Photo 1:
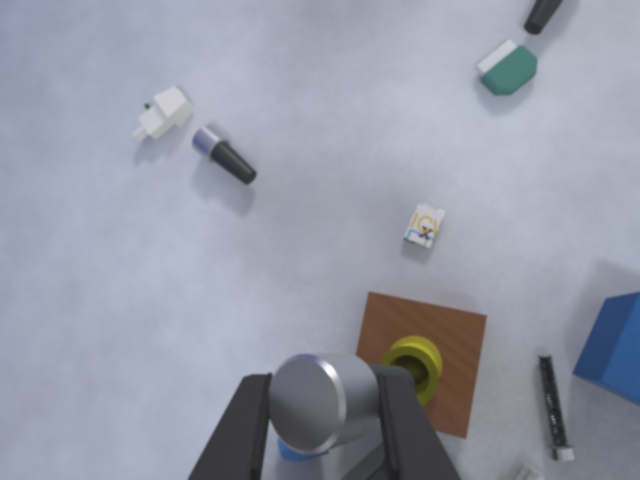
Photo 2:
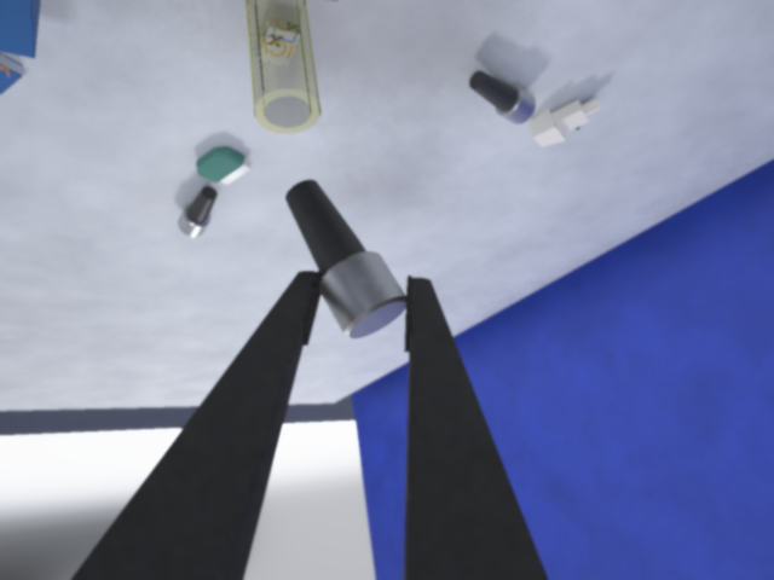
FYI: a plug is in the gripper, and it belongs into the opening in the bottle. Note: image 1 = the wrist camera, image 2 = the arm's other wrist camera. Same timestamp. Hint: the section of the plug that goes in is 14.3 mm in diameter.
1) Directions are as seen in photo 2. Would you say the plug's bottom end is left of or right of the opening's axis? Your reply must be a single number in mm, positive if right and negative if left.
1.6
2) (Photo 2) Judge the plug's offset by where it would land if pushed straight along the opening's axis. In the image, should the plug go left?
Yes
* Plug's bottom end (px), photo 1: (397, 385)
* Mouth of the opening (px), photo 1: (407, 376)
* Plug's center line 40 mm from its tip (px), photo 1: (319, 400)
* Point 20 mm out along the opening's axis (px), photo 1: (404, 382)
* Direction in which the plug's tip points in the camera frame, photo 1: [0.55, 0.16, 0.82]
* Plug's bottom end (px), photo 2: (301, 192)
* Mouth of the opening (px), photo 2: (287, 112)
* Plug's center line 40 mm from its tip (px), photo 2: (366, 301)
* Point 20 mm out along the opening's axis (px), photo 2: (293, 165)
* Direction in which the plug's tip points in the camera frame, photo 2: [-0.49, -0.81, 0.31]
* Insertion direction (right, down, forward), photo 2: [-0.15, -0.92, 0.37]
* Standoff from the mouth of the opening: 29.9 mm
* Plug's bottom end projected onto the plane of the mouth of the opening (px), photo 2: (292, 112)
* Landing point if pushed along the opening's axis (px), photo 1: (402, 376)
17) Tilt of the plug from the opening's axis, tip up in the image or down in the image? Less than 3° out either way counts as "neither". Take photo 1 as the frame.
neither
